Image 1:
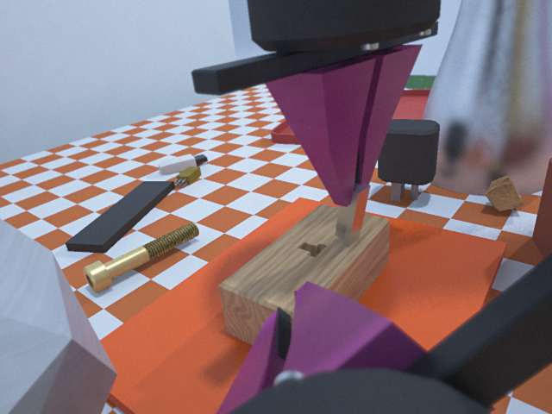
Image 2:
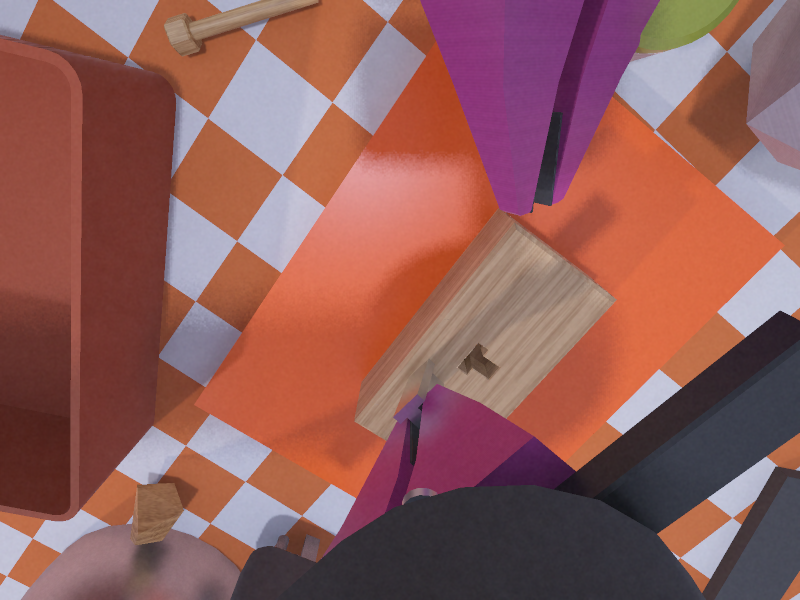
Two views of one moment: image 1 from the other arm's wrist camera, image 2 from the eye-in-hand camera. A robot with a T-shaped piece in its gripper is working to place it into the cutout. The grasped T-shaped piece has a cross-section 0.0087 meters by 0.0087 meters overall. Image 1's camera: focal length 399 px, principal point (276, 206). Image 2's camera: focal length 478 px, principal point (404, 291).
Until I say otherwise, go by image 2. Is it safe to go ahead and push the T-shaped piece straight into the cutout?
Not yet. Tilt the T-shaped piece's rear end 6° to the right and 10° away from the viewer, pivoting on its leading end. Twist it 6° anticlockwise, as seen from its rear end. Shift the T-shaped piece 15.9 mm to the right and 1.0 mm toward the viewer. Then push it straight in.
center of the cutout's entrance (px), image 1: (310, 247)
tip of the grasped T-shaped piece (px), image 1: (345, 238)
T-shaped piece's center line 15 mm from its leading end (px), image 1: (350, 210)
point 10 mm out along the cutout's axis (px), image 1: (309, 227)
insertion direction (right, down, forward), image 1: [0.10, 0.89, 0.45]
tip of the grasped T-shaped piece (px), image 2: (429, 378)
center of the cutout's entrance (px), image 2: (481, 364)
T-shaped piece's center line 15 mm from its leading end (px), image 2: (423, 398)
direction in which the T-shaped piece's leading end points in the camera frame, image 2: [0.15, -0.18, 0.97]
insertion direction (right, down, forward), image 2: [0.01, -0.33, 0.94]
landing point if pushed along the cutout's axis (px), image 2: (429, 376)
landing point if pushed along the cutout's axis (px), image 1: (345, 240)
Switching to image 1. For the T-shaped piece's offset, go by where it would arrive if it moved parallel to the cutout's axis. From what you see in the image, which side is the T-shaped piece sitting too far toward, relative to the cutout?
The right
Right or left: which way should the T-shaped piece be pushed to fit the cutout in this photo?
It should be pushed to the left.
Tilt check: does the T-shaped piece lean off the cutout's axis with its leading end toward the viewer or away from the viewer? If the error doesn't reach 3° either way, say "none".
away
